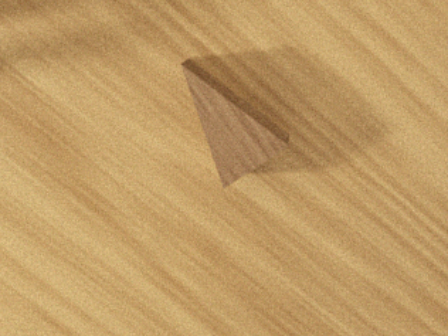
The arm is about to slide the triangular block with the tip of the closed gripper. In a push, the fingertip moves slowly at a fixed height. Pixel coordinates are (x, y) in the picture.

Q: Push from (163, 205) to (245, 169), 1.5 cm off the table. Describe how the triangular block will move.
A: It slides, and turns counterclockwise by about 45° (seen from above).
